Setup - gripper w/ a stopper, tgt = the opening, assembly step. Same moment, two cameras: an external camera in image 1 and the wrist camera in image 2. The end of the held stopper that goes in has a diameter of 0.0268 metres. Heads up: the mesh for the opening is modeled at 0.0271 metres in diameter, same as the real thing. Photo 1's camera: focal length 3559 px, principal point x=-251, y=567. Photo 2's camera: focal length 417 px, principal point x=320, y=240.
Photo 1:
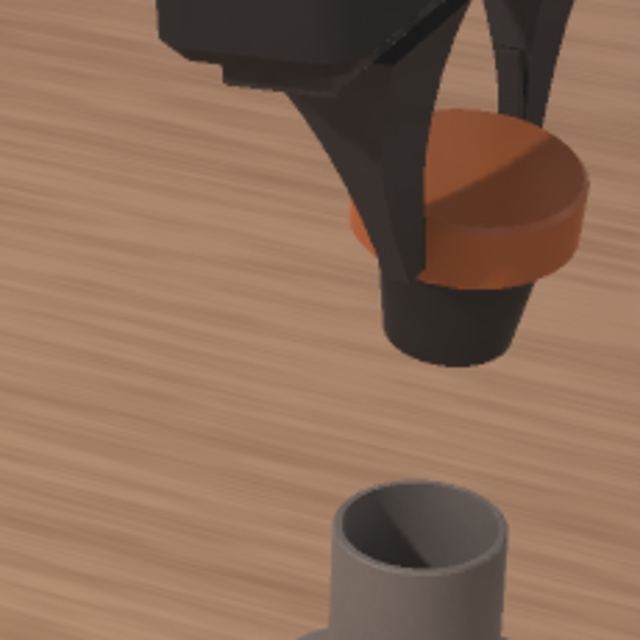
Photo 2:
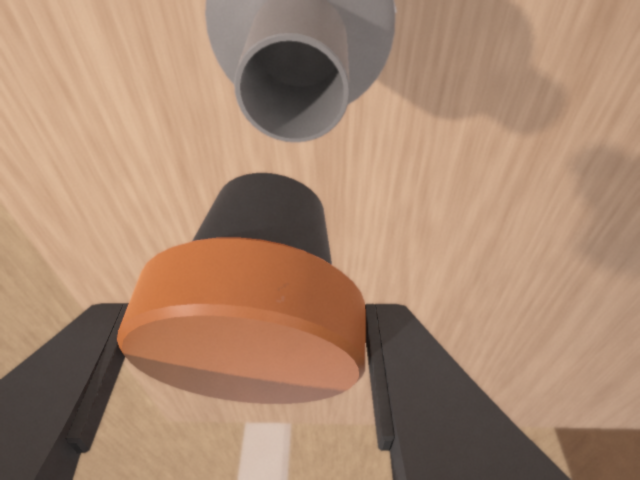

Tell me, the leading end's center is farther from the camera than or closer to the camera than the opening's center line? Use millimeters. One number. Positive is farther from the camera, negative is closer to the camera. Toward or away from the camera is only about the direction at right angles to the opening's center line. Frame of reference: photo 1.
-2.9
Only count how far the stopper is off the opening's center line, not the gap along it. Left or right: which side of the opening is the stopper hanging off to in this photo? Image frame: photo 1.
right
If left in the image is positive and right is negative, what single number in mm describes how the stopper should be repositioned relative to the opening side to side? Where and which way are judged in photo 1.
+2.8 mm
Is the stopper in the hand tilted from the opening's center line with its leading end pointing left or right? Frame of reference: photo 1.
Left
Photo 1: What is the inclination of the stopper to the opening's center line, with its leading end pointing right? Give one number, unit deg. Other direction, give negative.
-4.6
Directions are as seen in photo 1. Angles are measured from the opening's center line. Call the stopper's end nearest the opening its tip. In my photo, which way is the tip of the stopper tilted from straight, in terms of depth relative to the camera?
Away from the camera
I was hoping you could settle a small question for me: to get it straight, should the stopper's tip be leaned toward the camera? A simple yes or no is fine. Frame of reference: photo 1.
Yes
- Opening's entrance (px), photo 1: x=420, y=525
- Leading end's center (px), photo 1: x=447, y=329
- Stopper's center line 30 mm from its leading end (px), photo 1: x=471, y=177
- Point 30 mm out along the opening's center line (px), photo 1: x=427, y=378
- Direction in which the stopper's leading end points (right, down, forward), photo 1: [0.00, 0.78, 0.63]
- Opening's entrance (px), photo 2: x=292, y=94
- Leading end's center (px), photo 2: x=270, y=212
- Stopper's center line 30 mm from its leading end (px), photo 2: x=245, y=356
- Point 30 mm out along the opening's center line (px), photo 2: x=282, y=163
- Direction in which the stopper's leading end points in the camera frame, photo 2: [0.06, -0.79, 0.61]
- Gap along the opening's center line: 41.3 mm
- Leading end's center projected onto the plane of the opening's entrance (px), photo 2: x=286, y=106
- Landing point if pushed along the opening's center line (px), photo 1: x=436, y=535
